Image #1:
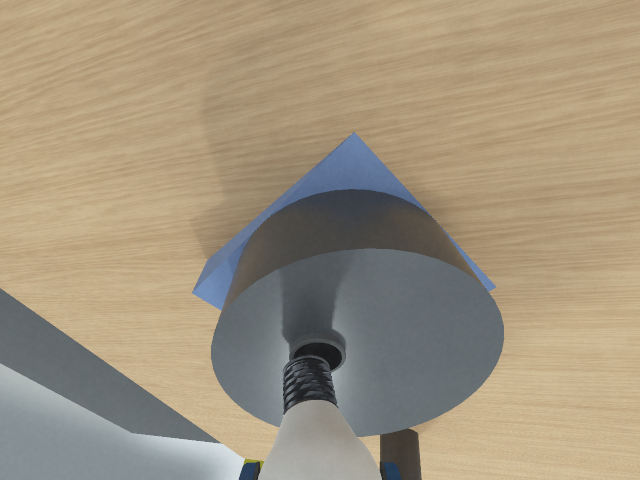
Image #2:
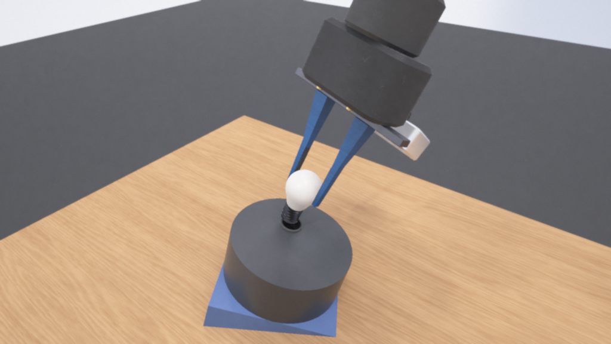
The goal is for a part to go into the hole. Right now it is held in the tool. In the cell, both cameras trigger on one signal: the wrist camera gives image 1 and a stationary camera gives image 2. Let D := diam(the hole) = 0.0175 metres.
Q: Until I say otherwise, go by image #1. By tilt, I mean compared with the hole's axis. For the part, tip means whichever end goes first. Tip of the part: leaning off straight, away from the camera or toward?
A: Away

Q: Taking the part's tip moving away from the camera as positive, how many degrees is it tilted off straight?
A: 4.4°

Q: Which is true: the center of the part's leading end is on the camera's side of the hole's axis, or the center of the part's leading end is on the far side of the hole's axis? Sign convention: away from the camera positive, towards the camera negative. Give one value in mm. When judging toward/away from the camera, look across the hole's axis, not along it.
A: 1

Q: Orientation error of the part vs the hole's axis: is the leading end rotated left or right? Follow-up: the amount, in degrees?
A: Left, 5.9°
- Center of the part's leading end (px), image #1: (306, 370)
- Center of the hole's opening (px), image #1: (317, 358)
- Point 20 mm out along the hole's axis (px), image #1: (318, 416)
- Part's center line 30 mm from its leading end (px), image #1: (316, 467)
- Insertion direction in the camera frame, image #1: [-0.03, -0.53, 0.85]
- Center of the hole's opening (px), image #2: (291, 223)
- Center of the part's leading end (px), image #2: (289, 217)
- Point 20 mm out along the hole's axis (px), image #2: (296, 206)
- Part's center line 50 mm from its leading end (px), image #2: (309, 176)
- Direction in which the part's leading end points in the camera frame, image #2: [-0.36, 0.74, 0.56]
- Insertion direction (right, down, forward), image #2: [-0.25, 0.79, 0.56]
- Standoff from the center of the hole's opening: 4 mm
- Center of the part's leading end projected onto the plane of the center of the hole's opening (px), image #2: (288, 220)
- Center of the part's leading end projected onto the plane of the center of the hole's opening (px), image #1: (306, 360)

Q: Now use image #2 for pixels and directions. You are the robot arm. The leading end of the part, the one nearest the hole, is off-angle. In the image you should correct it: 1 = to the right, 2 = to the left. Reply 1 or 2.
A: 1

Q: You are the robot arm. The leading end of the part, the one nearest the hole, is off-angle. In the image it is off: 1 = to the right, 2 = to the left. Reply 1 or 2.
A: 2
